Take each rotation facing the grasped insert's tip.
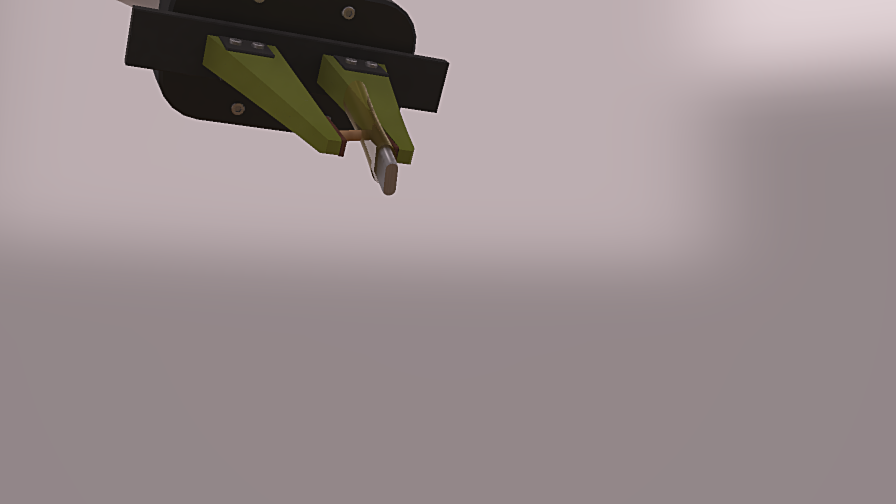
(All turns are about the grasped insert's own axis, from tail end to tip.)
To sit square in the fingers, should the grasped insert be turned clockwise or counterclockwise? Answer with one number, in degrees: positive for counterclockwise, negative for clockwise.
-11.9
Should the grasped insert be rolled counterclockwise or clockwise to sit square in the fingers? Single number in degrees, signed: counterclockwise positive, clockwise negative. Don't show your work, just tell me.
-11.9
